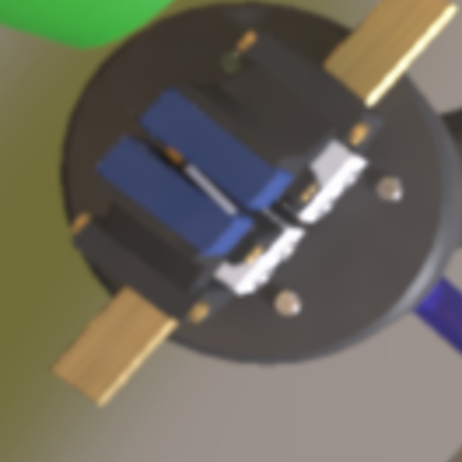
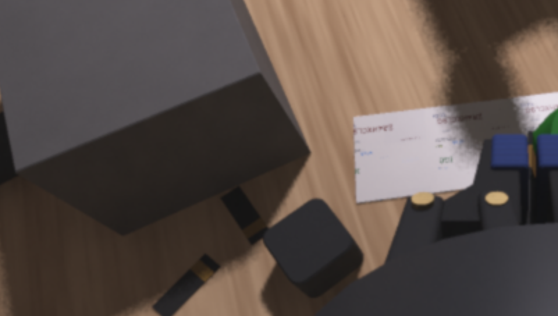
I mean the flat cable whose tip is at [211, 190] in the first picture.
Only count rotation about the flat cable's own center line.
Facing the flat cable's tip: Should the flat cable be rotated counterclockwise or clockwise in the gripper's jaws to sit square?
counterclockwise

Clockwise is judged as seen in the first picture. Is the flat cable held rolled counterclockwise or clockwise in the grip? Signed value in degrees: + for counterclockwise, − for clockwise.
-10
